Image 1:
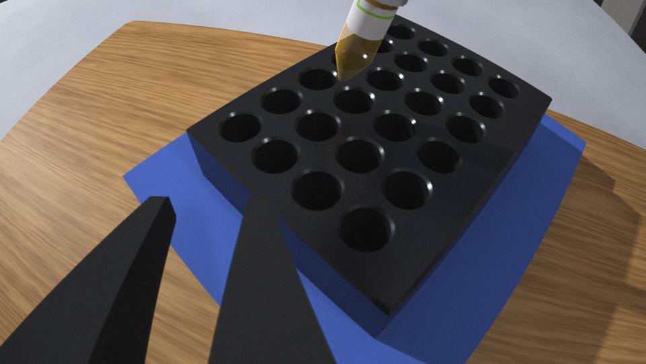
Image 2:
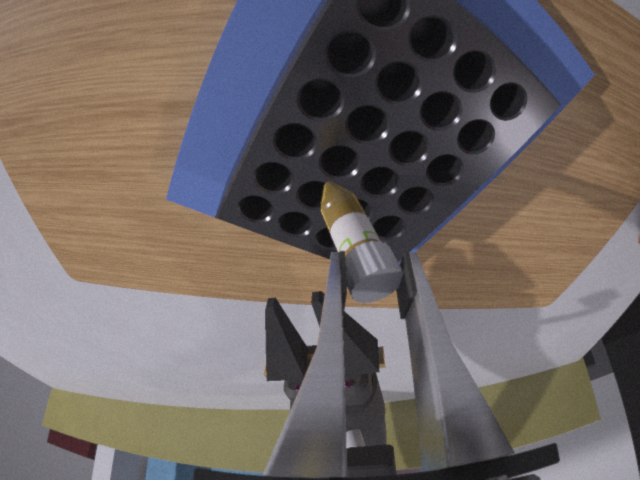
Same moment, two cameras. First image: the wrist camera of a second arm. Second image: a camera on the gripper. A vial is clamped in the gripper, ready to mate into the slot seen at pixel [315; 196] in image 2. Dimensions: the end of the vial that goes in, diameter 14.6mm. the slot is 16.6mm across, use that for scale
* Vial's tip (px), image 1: [342, 79]
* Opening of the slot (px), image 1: [317, 124]
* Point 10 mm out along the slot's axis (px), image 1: [317, 105]
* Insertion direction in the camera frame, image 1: [-0.01, 0.60, 0.80]
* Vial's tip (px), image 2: [328, 184]
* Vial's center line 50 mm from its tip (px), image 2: [374, 279]
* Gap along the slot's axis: 12 mm
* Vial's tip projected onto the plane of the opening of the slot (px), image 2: [328, 168]
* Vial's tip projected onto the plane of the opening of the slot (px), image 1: [341, 101]
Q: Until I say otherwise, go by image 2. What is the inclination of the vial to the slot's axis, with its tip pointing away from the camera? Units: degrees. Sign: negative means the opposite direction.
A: 0
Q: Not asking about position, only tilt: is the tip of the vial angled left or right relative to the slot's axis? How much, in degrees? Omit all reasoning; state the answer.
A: Left, 16 deg
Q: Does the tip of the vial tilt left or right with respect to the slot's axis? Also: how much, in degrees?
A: Left, 16 deg
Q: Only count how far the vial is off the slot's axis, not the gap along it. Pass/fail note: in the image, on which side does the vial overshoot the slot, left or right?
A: Right
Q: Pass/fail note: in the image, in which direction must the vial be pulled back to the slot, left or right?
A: Left
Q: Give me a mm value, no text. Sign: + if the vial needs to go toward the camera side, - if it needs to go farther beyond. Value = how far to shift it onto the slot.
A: -16
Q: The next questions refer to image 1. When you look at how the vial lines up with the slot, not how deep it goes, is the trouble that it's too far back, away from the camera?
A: Yes
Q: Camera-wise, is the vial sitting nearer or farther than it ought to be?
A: farther
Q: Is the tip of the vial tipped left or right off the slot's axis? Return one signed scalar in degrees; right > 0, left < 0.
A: -16
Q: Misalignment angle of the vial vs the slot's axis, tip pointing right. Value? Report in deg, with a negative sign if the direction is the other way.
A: -16
